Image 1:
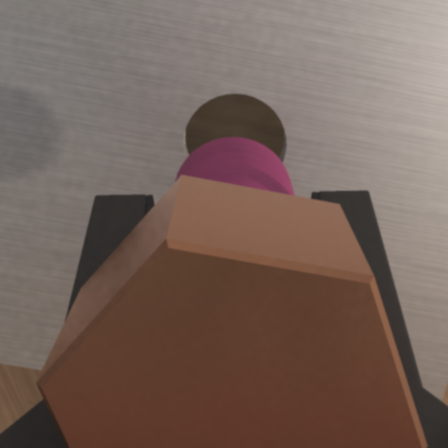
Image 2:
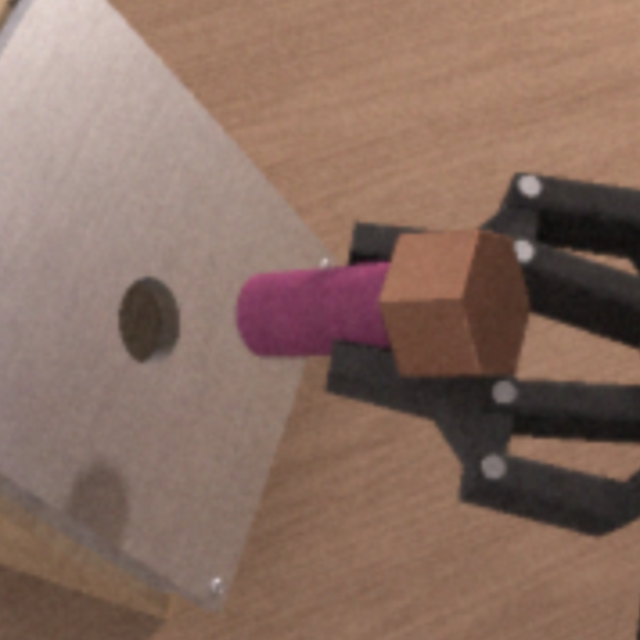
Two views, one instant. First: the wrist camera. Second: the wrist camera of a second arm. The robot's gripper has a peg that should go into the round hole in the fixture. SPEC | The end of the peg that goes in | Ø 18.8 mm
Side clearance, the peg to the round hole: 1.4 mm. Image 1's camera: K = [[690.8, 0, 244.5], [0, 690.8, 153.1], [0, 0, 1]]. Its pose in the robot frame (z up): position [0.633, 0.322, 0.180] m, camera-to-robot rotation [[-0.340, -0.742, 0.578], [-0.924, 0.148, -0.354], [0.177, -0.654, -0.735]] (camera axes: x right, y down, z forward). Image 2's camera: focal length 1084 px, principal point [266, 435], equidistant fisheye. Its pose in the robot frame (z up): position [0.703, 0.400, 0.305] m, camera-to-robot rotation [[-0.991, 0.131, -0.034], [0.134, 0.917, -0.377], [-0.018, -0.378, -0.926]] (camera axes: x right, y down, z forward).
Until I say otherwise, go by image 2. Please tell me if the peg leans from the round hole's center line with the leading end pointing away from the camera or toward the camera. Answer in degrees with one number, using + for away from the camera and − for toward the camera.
0
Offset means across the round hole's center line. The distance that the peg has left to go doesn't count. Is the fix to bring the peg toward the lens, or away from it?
Away from the lens, 1 mm.
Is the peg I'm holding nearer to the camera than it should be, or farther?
It's nearer than it should be.
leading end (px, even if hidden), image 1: [232, 190]
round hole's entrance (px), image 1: [234, 144]
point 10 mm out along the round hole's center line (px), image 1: [235, 157]
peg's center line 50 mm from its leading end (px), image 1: [234, 355]
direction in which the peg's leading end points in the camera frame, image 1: [-0.02, -0.25, 0.97]
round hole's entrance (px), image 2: [150, 321]
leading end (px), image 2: [256, 315]
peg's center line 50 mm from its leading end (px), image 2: [455, 305]
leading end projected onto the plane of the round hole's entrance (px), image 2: [147, 322]
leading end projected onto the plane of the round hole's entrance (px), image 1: [231, 141]
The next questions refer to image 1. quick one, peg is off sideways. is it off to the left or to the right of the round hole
to the left
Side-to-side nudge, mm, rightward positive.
1 mm
